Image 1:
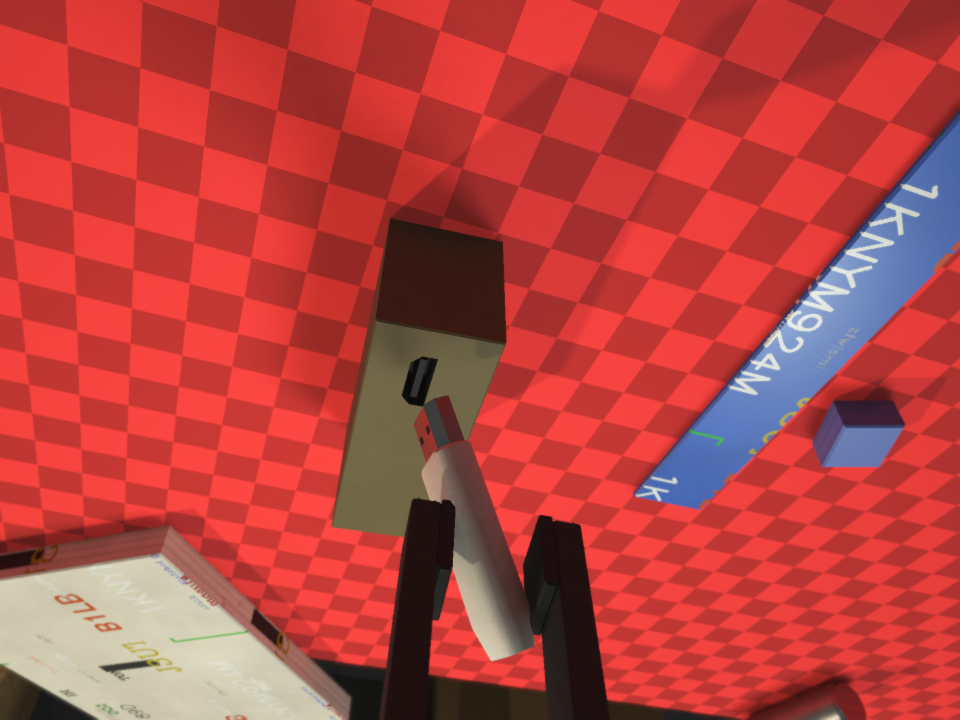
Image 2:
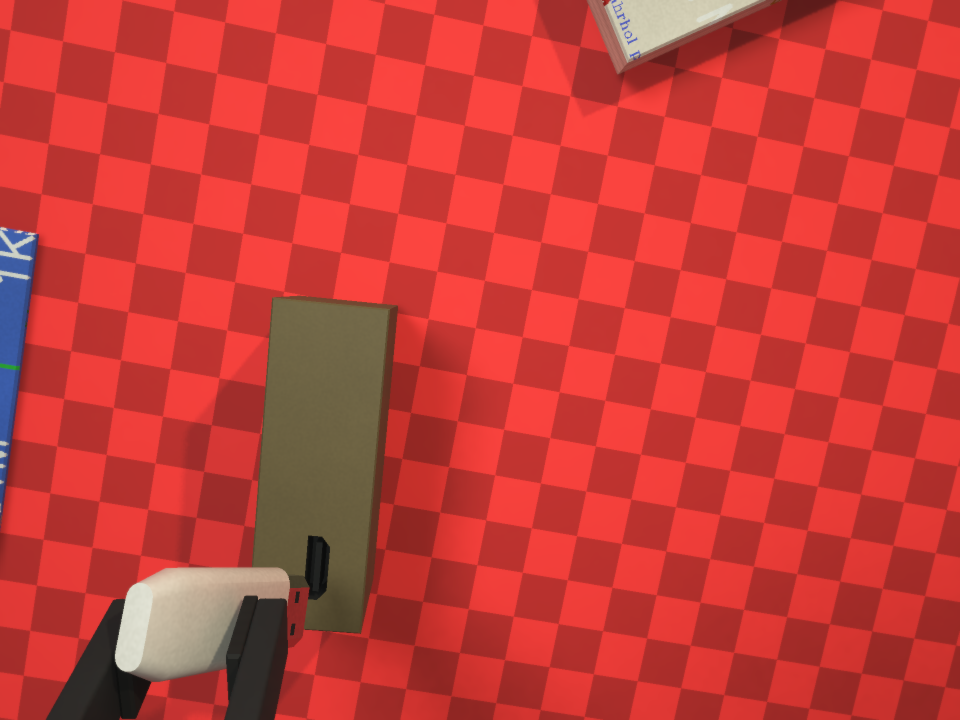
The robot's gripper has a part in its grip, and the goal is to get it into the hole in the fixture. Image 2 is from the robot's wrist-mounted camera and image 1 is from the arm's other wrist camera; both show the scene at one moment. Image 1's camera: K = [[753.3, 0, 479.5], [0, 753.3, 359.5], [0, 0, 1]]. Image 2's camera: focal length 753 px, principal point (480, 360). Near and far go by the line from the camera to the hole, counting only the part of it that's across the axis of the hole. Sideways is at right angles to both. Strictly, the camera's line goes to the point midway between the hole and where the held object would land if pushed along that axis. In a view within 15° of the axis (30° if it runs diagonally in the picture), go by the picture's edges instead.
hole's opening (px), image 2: (316, 568)
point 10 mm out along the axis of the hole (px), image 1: (415, 420)
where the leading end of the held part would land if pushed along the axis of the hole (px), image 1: (431, 367)
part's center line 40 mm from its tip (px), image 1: (503, 627)
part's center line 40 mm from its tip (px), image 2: (155, 624)
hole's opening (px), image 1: (418, 381)
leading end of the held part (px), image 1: (429, 411)
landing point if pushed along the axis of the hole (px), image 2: (307, 588)
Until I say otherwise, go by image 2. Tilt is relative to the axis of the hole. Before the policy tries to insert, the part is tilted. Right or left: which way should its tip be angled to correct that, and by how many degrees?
Left, 29 degrees
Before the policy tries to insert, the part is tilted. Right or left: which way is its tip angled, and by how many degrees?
Right, 29 degrees
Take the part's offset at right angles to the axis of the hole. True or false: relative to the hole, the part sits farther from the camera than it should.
True
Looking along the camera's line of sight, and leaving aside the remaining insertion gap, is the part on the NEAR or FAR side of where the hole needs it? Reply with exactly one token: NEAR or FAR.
FAR
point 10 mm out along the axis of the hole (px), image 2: (309, 586)
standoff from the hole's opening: 11.5 mm
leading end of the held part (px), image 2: (297, 610)
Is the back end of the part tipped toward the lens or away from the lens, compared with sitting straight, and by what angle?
Toward the lens, 10°
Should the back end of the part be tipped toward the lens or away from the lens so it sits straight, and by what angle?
Away from the lens, 10°
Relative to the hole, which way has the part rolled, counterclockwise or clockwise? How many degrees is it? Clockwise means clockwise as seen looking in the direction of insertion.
counterclockwise, 3°
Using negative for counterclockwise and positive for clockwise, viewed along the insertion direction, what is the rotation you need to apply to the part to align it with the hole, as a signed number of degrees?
+3°
